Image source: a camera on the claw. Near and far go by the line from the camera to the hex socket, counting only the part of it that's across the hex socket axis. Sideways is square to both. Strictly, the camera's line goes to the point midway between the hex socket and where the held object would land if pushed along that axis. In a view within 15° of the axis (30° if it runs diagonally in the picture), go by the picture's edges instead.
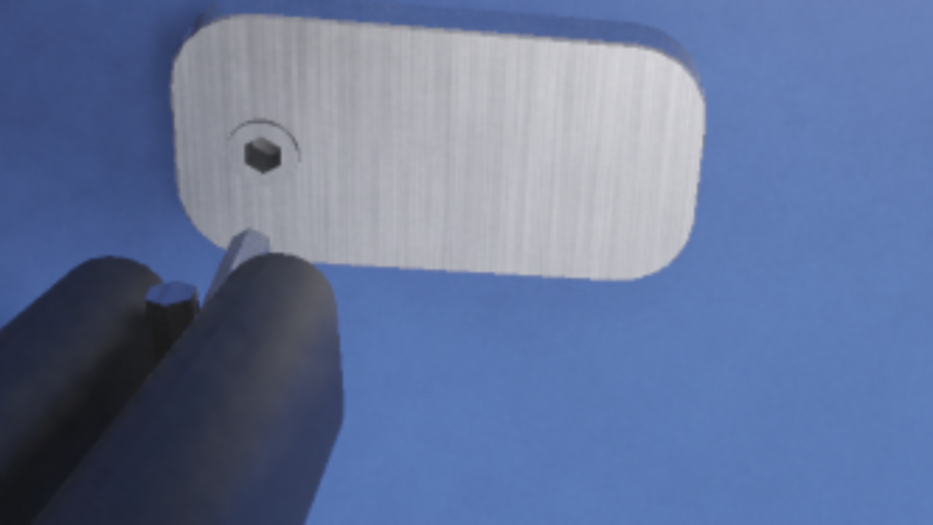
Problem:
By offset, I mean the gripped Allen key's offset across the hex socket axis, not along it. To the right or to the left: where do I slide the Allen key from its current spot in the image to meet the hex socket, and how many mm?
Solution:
To the left, 2.8 mm
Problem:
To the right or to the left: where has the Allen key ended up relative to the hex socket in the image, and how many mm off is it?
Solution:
To the right, 2.8 mm
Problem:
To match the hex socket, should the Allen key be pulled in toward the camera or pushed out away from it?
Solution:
Pulled in
